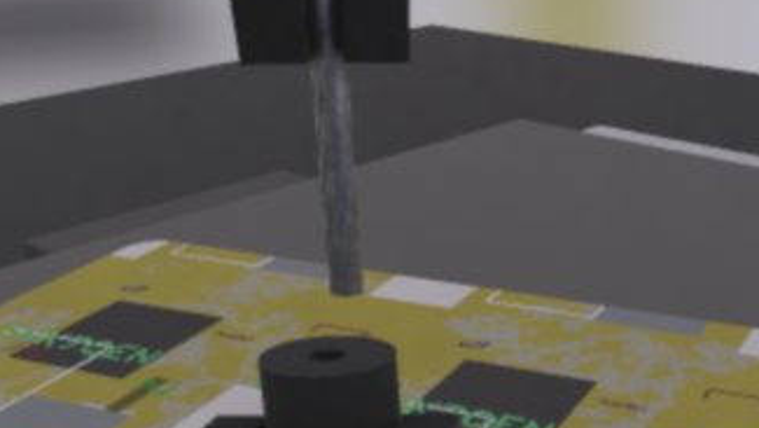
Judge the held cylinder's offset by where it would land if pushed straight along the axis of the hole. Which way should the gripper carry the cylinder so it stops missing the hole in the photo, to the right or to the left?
It should carry it to the left.
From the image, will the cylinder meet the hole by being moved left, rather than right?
Yes
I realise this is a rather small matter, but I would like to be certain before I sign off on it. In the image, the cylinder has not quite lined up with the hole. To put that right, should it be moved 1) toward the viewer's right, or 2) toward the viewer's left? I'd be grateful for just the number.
2
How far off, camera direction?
3.4 mm too far from the camera.
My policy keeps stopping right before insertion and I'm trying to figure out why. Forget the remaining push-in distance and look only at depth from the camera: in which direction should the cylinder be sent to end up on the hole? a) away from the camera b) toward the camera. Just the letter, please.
b
